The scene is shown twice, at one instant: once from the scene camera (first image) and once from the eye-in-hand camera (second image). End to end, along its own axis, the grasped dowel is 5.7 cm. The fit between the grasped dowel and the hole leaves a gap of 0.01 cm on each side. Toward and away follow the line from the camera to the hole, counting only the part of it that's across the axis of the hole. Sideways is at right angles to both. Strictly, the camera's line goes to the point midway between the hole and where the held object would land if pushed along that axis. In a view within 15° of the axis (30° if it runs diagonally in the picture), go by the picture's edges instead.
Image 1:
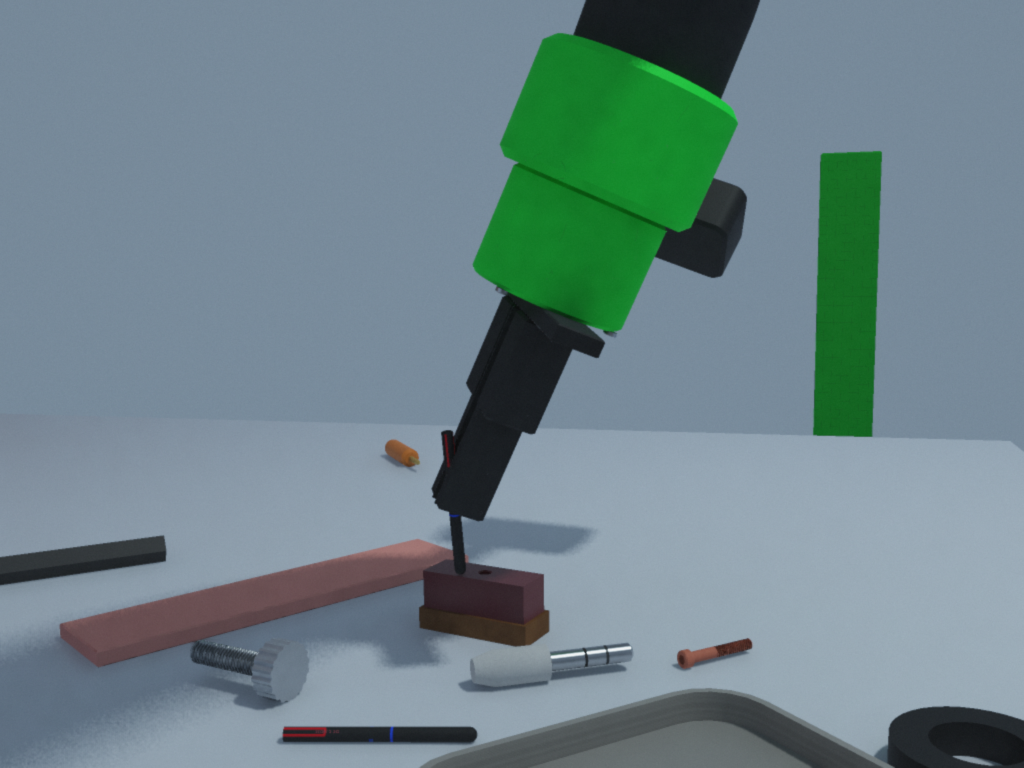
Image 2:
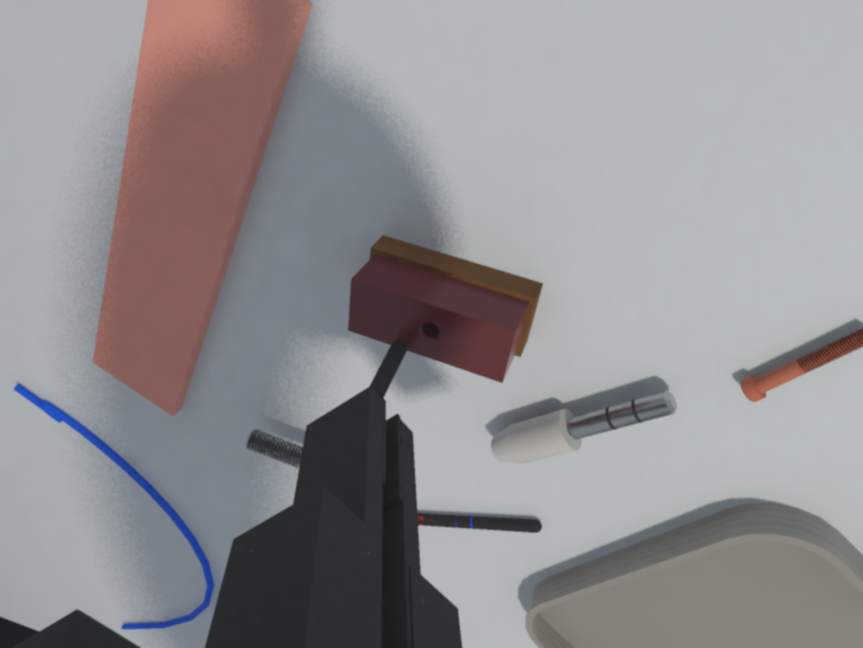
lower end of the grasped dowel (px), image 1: (460, 573)
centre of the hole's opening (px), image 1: (484, 572)
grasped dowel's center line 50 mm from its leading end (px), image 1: (448, 449)
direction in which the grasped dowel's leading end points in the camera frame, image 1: [0.07, 0.94, 0.33]
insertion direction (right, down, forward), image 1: [0.02, 0.99, 0.14]
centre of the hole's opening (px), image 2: (429, 331)
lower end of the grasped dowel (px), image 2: (401, 342)
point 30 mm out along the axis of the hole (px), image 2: (379, 406)
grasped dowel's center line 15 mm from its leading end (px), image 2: (379, 386)
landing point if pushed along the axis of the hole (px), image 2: (402, 341)
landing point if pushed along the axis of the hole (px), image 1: (460, 574)

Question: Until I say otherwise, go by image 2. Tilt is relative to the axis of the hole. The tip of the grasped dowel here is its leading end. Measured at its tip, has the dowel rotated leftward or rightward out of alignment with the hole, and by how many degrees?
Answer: Leftward, 6.4°

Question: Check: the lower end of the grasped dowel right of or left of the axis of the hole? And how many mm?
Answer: left, 4.2 mm

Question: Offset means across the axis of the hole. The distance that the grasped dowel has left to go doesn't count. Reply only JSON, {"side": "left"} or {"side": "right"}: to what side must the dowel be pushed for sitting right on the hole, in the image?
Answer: {"side": "right"}

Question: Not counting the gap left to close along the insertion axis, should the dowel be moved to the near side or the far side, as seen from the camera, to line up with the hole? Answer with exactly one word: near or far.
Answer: near

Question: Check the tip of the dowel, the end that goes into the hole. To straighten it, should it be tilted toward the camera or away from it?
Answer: Away from it
